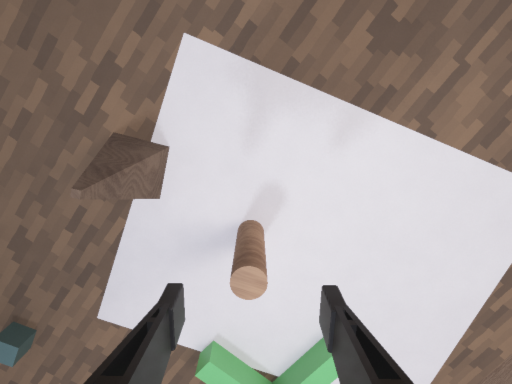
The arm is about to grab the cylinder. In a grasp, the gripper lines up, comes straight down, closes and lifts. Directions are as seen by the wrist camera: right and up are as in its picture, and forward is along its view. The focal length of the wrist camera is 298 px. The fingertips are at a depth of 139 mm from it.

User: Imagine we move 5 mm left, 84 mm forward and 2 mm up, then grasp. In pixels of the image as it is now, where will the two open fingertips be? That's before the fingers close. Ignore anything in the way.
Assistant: [205, 257] and [289, 258]

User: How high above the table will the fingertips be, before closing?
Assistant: 65 mm

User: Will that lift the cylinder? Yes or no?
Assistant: Yes

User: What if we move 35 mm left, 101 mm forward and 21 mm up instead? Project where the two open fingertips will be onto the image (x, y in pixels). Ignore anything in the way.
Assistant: [171, 229] and [249, 231]
